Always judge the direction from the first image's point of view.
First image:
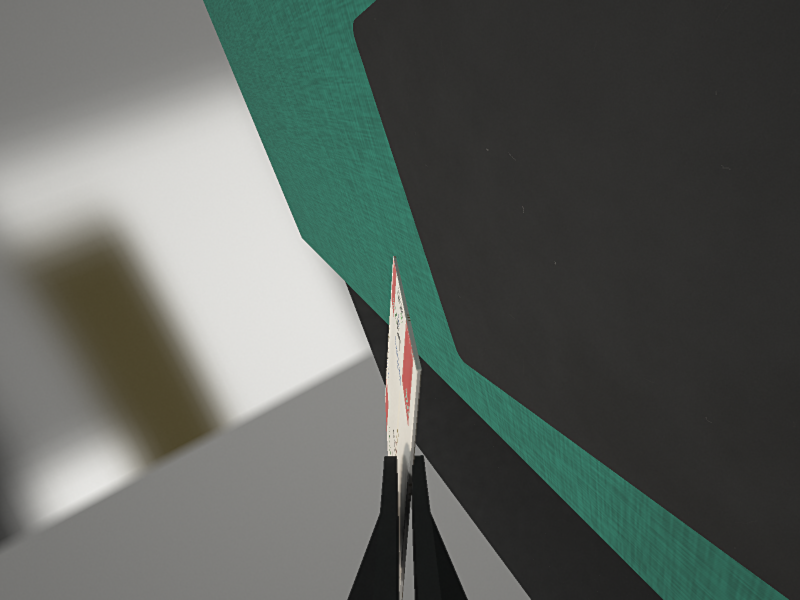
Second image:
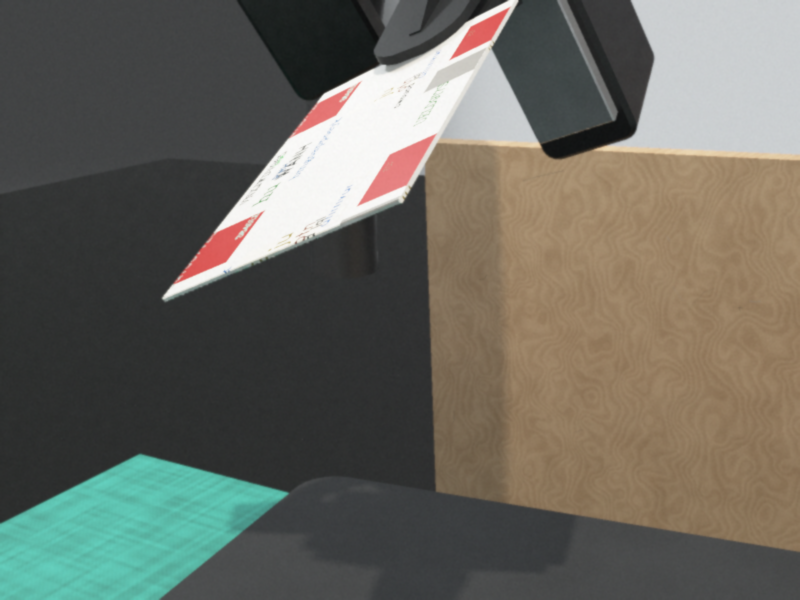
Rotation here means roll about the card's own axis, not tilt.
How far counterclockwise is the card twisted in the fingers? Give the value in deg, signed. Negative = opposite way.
-5
